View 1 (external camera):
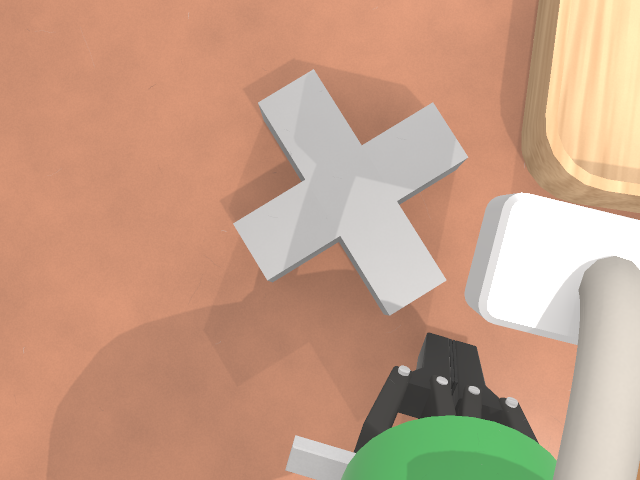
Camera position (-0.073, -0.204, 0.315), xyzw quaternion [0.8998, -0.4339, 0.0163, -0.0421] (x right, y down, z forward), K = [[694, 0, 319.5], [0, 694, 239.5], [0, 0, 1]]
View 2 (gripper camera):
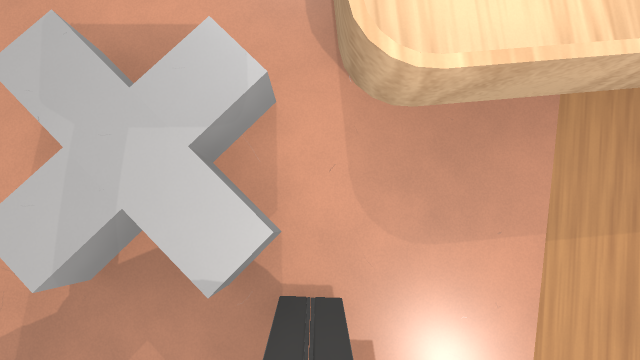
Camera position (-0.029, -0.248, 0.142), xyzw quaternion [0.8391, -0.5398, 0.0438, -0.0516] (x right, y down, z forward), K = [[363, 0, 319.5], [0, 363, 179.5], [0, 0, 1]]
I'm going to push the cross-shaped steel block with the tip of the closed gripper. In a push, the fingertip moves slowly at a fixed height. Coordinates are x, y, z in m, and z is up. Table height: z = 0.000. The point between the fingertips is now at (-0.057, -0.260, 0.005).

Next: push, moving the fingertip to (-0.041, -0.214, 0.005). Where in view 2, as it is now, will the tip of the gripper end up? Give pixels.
(217, 220)

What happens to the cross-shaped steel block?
It slides along with almost no turn.

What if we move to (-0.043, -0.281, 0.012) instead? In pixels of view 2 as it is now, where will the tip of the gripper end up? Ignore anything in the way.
(382, 304)

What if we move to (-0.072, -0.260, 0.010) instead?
(291, 359)

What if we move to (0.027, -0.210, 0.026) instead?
(278, 31)
